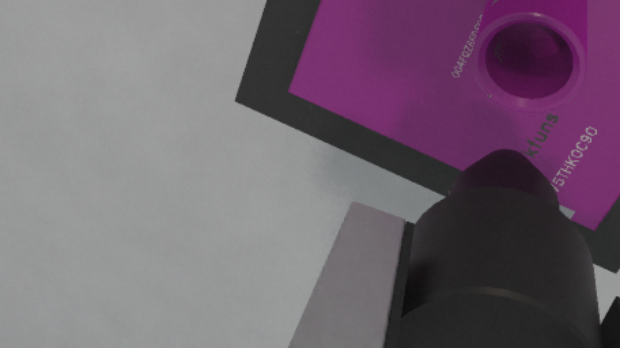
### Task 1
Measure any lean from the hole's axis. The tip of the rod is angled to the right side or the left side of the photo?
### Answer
It is angled to the left side.
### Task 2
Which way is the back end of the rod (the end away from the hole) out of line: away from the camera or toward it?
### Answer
Toward it
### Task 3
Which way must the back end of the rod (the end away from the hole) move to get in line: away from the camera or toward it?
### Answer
Away from the camera
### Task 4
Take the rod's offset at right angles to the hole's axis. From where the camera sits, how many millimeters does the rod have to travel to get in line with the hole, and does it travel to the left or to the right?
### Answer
0.9 mm, to the right
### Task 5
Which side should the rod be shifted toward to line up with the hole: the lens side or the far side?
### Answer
the lens side
